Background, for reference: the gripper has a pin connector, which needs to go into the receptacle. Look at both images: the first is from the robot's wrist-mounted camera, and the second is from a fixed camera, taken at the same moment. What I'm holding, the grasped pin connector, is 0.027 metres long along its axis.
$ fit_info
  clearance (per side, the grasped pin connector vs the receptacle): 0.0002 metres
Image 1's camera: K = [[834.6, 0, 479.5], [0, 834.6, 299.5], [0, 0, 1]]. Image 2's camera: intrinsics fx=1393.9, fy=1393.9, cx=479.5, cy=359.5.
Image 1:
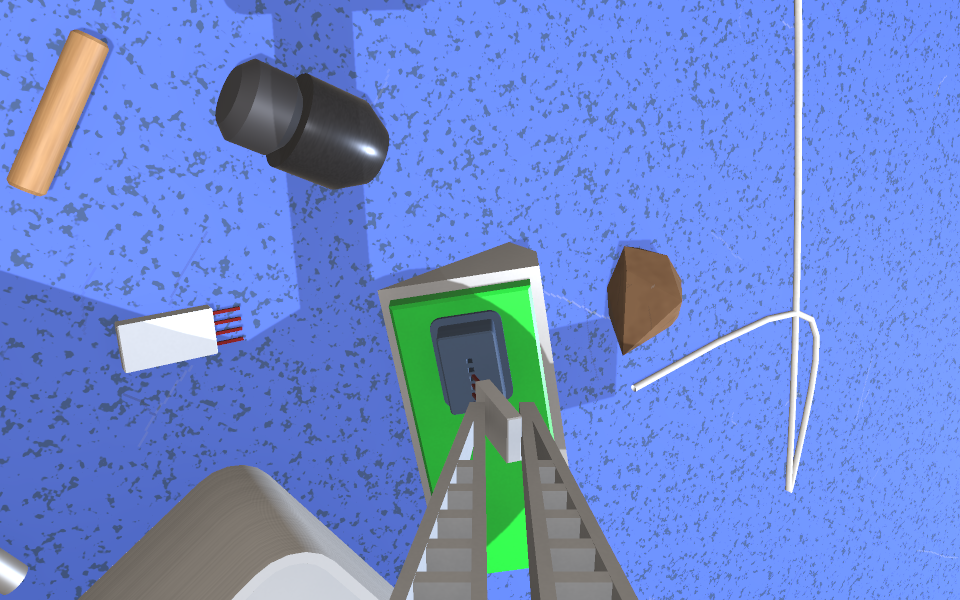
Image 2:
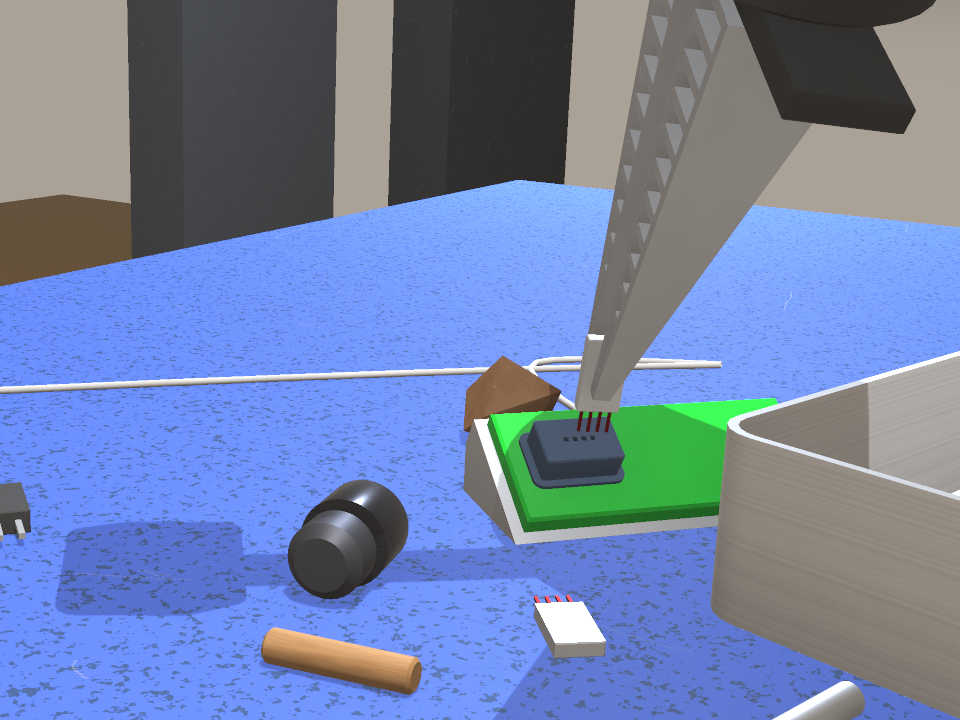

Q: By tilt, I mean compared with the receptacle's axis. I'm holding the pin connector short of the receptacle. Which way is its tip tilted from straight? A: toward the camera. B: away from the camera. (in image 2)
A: A
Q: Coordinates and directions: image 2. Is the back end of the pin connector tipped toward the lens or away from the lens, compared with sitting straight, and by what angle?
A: Away from the lens, 17°
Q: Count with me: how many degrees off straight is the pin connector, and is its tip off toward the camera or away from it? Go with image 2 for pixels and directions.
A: 17 degrees, toward the camera.
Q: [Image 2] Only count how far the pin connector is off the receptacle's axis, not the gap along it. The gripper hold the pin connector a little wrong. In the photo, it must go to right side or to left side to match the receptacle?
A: Left side
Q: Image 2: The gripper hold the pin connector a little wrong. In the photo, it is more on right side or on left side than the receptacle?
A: Right side
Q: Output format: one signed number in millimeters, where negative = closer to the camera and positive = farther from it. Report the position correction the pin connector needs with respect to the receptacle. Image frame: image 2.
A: -1
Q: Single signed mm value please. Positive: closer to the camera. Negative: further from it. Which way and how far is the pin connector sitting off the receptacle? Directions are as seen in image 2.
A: -1
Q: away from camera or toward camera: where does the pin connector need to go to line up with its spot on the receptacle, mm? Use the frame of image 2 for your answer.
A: toward camera, 1 mm
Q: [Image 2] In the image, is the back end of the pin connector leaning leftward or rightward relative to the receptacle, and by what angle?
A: Leftward, 11°
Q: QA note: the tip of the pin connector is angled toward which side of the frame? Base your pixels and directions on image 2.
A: Right
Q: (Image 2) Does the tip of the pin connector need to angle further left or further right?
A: Further left
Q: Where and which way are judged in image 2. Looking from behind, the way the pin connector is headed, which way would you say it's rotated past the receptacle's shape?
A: Clockwise.
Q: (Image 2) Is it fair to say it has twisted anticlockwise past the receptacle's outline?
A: No
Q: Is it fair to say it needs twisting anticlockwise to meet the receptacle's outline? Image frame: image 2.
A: Yes
